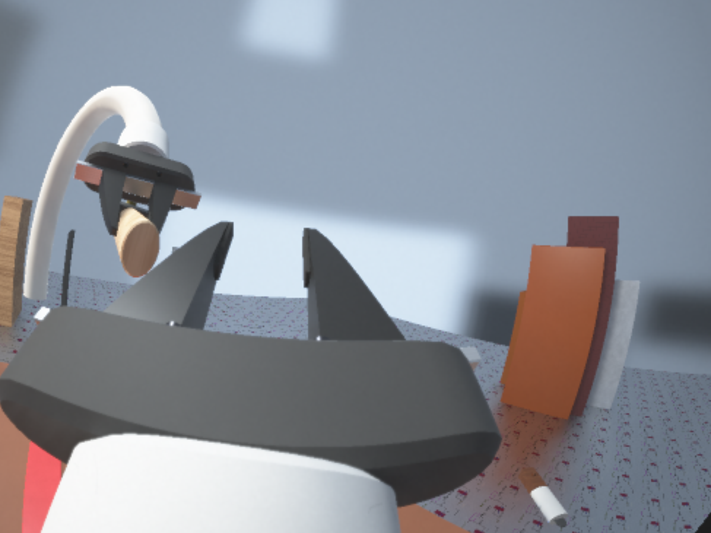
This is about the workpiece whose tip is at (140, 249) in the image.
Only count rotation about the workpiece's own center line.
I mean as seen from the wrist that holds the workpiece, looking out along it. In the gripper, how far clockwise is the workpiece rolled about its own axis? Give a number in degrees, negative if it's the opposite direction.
-4
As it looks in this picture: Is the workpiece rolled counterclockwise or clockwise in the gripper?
clockwise
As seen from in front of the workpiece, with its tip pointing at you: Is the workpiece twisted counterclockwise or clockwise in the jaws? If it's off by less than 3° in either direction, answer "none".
clockwise
